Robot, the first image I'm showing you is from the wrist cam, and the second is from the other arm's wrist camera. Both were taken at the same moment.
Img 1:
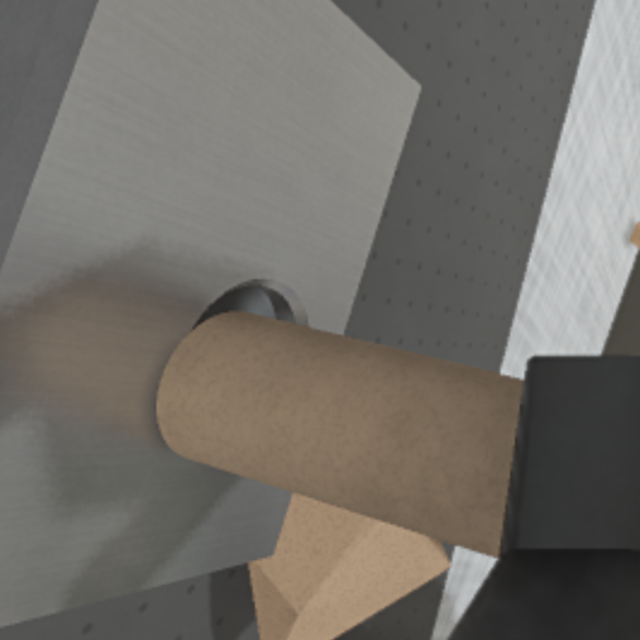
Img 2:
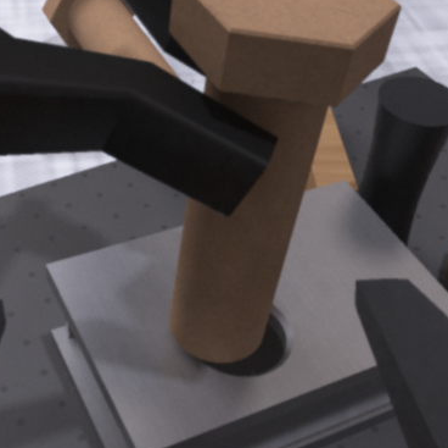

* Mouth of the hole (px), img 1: (250, 358)
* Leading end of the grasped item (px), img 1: (225, 385)
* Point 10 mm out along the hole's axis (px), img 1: (300, 375)
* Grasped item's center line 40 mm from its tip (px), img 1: (455, 450)
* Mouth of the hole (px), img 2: (239, 333)
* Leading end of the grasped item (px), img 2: (216, 324)
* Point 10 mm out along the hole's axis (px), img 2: (245, 306)
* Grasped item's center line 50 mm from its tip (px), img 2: (251, 161)
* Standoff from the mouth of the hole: 0.7 mm
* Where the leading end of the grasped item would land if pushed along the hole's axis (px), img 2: (216, 326)
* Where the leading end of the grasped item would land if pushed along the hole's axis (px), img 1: (222, 384)
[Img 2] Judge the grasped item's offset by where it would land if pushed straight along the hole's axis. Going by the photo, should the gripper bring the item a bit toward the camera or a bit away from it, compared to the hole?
A bit toward the camera, 0.6 mm.
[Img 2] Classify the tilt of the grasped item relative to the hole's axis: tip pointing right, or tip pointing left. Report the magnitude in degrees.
Left, 2°
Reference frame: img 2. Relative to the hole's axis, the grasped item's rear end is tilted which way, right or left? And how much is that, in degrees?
Right, 2°
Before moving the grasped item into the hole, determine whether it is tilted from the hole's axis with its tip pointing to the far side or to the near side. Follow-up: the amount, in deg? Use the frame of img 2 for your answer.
Near side, 2°
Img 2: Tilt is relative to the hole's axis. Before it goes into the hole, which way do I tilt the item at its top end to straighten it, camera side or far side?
Camera side
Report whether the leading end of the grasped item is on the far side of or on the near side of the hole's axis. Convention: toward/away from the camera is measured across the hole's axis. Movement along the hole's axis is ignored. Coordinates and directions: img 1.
Near side
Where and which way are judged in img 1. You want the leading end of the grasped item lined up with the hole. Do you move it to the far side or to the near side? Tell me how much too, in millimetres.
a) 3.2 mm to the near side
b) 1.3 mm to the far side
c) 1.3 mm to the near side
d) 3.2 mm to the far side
d
